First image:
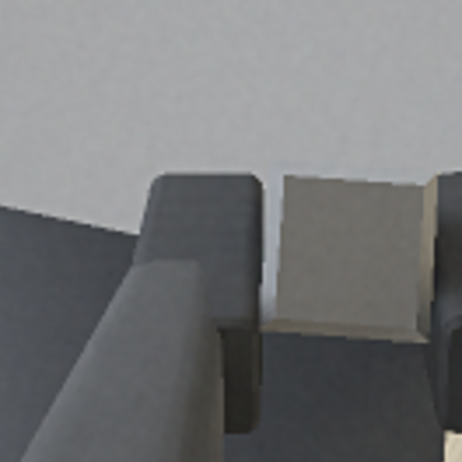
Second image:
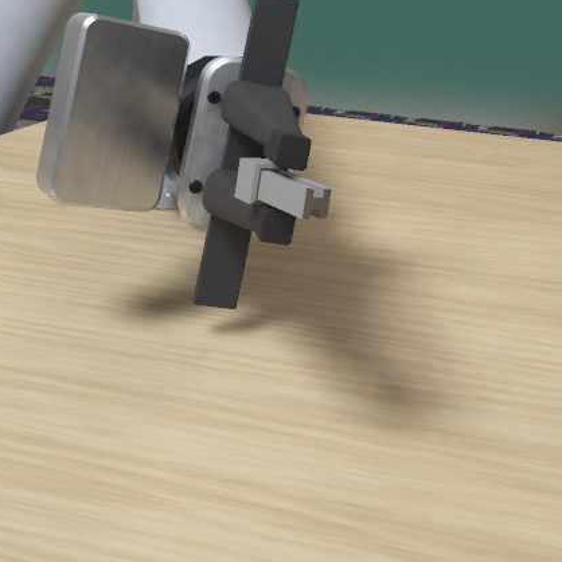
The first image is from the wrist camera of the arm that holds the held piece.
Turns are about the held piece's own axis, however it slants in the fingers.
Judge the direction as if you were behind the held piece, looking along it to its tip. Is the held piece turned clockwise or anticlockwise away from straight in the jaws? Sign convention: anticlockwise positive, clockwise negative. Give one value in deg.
-4
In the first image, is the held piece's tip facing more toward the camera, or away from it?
Away
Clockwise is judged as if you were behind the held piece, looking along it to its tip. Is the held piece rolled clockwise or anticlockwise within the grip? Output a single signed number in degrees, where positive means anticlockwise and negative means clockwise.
-4
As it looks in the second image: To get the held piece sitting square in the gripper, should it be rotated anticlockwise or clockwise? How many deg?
Clockwise, 4°
